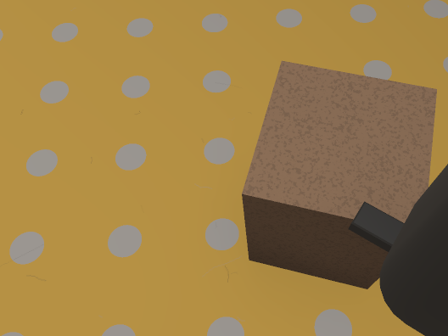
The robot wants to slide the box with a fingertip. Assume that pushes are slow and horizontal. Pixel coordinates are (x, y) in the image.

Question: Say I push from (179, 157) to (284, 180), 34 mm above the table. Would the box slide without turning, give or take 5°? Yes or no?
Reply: Yes
